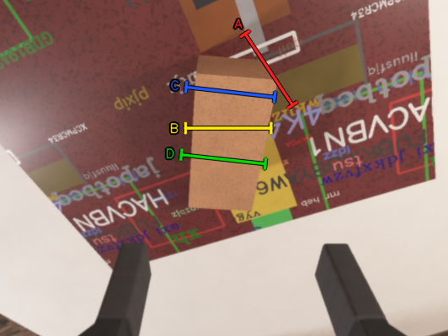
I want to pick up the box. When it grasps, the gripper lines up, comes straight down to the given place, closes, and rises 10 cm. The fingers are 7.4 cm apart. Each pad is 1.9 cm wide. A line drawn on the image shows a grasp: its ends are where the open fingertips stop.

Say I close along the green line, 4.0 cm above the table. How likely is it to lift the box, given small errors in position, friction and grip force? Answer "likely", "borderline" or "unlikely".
likely
